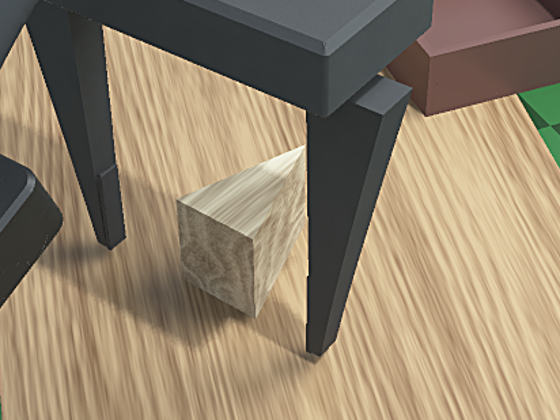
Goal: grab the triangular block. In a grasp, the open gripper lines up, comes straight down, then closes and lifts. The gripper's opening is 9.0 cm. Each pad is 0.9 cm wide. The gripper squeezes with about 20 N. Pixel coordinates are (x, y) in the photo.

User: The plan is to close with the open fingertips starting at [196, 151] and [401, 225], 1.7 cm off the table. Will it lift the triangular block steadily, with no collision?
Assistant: Yes.
